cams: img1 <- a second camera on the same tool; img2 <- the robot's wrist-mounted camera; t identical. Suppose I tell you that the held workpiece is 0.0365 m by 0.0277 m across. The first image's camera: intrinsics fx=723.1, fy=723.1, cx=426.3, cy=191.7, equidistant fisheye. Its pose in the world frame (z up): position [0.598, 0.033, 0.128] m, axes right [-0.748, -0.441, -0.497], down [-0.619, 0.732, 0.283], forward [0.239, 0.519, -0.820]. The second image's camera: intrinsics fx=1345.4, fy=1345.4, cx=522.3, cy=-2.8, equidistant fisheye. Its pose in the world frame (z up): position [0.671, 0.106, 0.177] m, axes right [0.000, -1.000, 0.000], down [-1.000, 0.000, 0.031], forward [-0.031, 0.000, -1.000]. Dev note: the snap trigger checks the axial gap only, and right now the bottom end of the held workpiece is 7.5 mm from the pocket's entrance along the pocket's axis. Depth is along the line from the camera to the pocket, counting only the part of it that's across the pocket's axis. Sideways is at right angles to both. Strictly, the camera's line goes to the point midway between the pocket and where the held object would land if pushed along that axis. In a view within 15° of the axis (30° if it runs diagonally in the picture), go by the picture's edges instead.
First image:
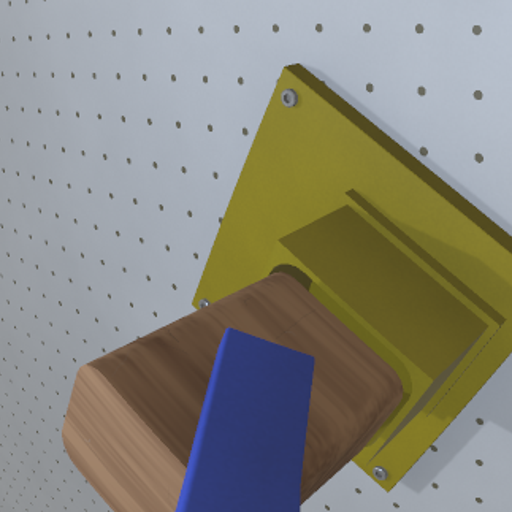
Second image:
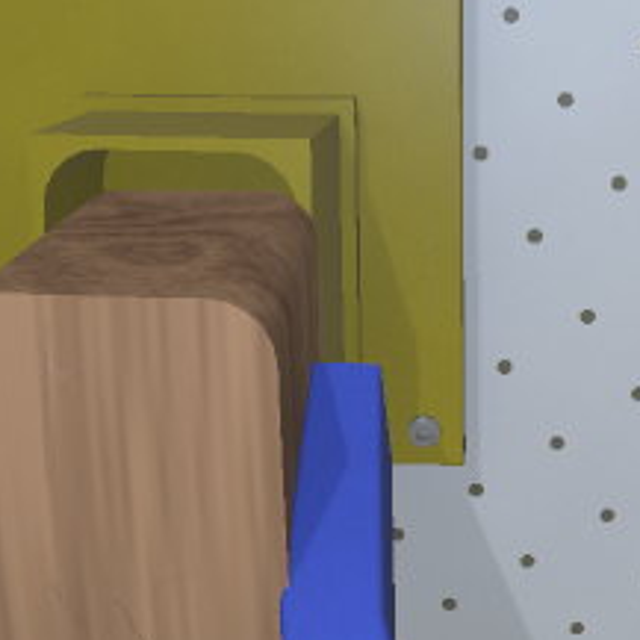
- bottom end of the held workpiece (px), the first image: (313, 366)
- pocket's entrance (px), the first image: (322, 359)
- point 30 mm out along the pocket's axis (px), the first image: (227, 429)
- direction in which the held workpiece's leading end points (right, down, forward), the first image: [0.46, -0.21, 0.86]
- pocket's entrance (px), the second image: (172, 316)
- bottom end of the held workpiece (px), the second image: (198, 348)
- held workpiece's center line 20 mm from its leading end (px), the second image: (169, 403)
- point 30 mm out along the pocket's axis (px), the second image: (96, 394)
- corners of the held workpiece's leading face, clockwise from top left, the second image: (71, 189), (315, 190), (324, 497), (91, 491)
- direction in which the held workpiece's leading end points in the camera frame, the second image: [-0.09, -0.03, 1.00]
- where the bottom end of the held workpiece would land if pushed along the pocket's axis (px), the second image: (212, 330)
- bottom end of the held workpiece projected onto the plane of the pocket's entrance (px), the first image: (335, 350)
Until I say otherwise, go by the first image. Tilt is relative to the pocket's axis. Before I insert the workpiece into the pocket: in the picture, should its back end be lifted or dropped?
Dropped
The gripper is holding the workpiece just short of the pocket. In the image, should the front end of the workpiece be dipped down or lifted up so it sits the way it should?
up
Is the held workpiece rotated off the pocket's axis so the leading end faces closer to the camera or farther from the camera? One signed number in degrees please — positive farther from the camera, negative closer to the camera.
5
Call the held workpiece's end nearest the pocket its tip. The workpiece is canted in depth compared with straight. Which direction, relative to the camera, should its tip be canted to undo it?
Toward the camera
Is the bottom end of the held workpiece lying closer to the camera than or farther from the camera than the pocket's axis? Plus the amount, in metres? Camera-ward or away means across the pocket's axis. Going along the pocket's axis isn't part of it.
0.0052 m closer
